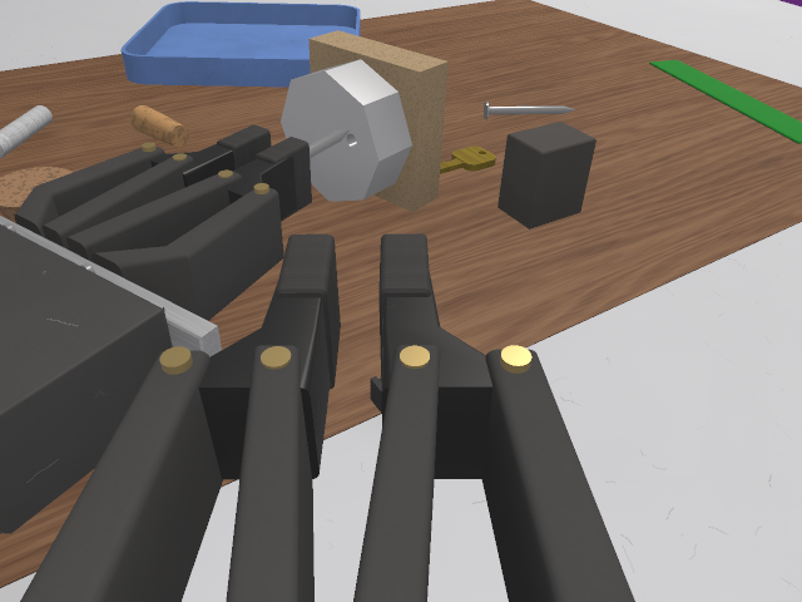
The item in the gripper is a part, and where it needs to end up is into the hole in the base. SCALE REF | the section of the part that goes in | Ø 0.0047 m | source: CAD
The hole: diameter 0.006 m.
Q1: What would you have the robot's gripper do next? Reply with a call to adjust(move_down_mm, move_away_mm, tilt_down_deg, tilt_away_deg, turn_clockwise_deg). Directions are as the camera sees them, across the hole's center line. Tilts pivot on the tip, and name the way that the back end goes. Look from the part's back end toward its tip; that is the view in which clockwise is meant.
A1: adjust(4.2, 3.8, -4, 6, 0)
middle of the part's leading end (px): [348, 130]
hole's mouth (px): [351, 140]
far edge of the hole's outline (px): [347, 142]
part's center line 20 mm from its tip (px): [317, 147]
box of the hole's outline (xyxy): [346, 133, 356, 147]
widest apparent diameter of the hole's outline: 14 px
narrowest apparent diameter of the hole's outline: 9 px
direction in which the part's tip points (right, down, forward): [0.55, -0.48, 0.68]
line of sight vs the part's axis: 43 degrees
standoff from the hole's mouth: 3 mm
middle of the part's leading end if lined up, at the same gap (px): [346, 142]
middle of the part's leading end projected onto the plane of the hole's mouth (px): [353, 128]
